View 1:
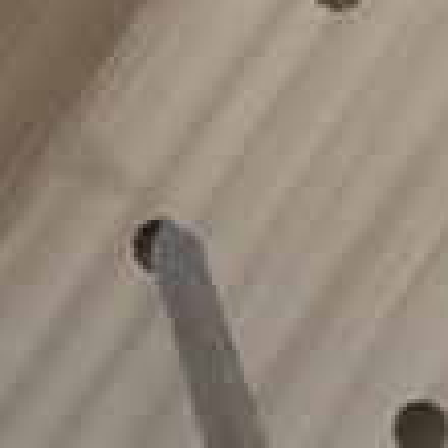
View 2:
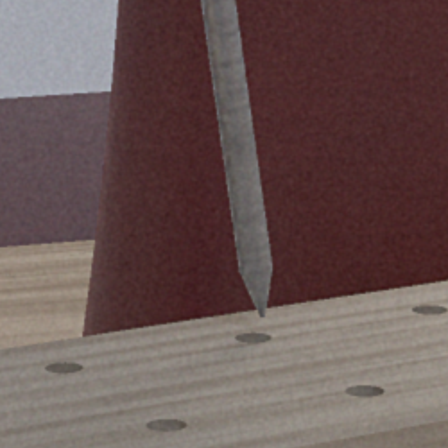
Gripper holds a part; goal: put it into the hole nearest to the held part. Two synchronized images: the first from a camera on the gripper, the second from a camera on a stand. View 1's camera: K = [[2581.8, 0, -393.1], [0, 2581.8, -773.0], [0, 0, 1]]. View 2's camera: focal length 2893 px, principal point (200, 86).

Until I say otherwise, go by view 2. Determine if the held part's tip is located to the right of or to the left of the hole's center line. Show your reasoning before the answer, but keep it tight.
Leading end at (262, 316), hole at (253, 337)
Gap along the axis ≈ 1.4 mm
Pushed straight in, it lands at (262, 332)
Its miss has a component of 9.5 px to the right
Scale that way ≈ 11.48 px/mm
Offset = 9.5 / 11.48 = 0.8 mm
Answer: right
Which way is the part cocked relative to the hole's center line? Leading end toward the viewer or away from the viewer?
away
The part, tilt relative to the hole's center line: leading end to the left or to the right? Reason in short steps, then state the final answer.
Leading end at (262, 316)
20 mm back along its center line: (231, 95)
If it were straight, that would be at (262, 91)
The difference has a component of 30.4 px to the left
At about 11.64 px/mm, that's 30.4 / 11.64 = 2.6 mm
Its back end leans asin(2.6 / 20) = 7° that way, so its leading end points to the right
Answer: right
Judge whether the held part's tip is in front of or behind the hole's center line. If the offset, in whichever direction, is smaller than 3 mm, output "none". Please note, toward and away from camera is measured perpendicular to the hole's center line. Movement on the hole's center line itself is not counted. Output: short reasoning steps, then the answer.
View 2: leading end at (262, 316), hole at (253, 337)
View 1: leading end at (166, 220), hole at (161, 246)
Let g be the gap along the axis, d the offset away from view 2's camera, and s the offset to the right in view 2
s ≈ 0.8 mm
In view 2 it looks 1.8 mm out along the axis: 0.96 g + 0.27 d = 1.8
In view 1 it looks -1.0 mm out along the axis: 0.38 g - 0.91 d + 0.14 s = -1.0
Solving: g = 1.4 mm, d = 1.8 mm
Answer: none
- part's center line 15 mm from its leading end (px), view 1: (204, 344)
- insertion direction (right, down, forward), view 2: [0.01, 0.98, 0.19]
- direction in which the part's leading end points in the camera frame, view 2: [0.14, 0.97, 0.22]
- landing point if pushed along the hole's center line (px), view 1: (160, 212)
